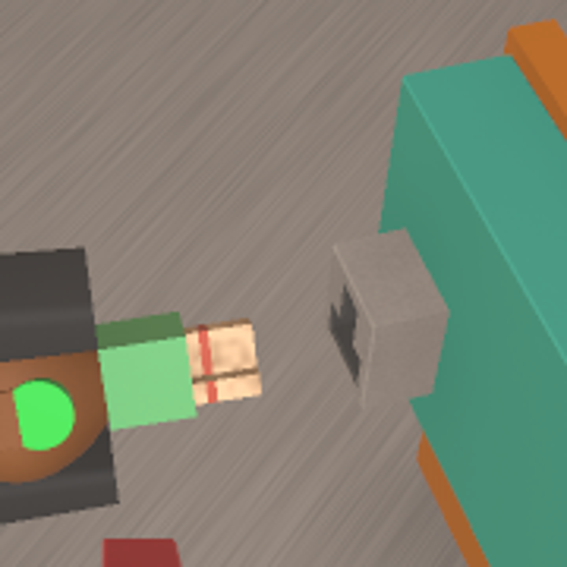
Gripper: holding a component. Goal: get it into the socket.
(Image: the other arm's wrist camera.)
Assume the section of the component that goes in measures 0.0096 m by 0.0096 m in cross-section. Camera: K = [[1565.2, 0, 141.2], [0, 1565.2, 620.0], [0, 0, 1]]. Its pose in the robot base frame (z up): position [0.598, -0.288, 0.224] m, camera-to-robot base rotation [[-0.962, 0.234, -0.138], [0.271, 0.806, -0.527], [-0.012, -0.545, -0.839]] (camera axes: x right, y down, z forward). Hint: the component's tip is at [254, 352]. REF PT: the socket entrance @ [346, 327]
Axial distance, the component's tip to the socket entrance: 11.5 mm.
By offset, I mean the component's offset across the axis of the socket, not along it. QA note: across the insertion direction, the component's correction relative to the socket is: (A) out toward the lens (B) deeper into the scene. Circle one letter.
A
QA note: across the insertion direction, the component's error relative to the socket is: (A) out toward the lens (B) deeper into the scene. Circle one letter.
B
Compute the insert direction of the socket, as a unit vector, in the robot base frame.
[-1.00, 0.00, 0.00]
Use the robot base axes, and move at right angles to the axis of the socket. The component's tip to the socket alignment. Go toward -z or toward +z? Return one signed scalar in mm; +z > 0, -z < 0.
7.2
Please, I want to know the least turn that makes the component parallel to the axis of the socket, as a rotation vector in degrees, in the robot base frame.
[0, -5, 9]
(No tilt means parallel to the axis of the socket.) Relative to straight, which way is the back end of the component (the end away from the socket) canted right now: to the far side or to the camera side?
Far side
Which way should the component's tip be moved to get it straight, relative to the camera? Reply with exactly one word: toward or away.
away
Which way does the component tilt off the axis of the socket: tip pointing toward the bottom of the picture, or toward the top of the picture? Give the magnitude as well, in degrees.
3° down
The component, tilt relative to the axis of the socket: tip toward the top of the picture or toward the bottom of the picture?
Down
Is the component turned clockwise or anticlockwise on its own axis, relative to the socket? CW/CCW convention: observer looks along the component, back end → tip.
Anticlockwise
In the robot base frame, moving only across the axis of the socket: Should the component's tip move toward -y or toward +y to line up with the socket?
+y
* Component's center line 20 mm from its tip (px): [118, 374]
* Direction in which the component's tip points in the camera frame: [0.99, -0.15, -0.02]
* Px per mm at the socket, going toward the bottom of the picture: 7.2
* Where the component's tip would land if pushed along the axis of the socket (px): [329, 336]
